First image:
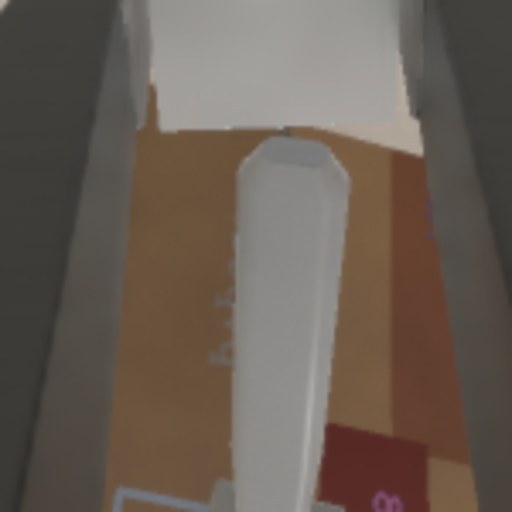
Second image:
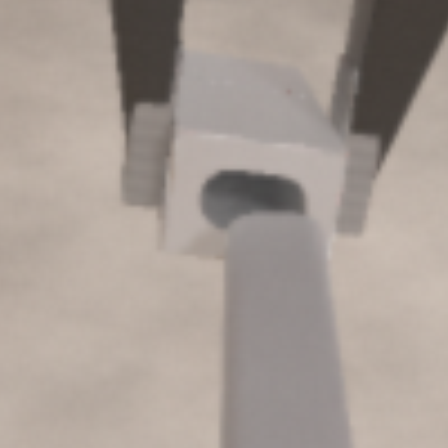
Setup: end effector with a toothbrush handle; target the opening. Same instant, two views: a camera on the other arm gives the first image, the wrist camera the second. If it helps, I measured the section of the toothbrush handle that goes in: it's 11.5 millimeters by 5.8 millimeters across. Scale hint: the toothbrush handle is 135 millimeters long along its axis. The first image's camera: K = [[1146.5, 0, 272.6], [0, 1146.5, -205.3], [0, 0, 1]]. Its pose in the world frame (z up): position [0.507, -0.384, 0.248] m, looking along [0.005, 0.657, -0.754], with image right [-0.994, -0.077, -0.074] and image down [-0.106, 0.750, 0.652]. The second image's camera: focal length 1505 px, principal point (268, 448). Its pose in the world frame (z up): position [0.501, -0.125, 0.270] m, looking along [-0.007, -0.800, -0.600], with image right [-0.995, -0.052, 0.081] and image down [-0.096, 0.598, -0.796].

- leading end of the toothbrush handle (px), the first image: (295, 151)
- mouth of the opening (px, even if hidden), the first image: (276, 72)
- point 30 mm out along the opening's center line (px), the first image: (283, 288)
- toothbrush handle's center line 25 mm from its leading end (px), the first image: (285, 303)
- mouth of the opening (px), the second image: (254, 203)
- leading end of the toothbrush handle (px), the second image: (274, 226)
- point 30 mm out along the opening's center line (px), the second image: (275, 276)
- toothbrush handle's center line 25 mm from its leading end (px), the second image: (279, 310)
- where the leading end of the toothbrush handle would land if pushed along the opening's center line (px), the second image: (267, 204)
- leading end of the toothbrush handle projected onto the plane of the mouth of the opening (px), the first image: (293, 73)

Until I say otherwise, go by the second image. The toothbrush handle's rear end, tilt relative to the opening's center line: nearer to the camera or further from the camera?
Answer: further

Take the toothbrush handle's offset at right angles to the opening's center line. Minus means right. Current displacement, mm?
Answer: -1.6 mm

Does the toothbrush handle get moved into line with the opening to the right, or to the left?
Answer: left

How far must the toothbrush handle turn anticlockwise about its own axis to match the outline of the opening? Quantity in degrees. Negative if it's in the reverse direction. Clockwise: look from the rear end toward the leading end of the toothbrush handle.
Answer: -9

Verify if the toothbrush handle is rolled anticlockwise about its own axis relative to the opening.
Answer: yes

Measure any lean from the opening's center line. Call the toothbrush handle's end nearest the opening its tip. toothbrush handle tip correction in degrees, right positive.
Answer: -5

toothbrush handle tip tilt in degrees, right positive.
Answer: 5

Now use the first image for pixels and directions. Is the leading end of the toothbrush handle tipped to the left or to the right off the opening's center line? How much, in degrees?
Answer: 3° right

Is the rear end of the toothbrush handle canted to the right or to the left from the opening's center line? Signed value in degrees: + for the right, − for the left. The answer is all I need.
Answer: -3
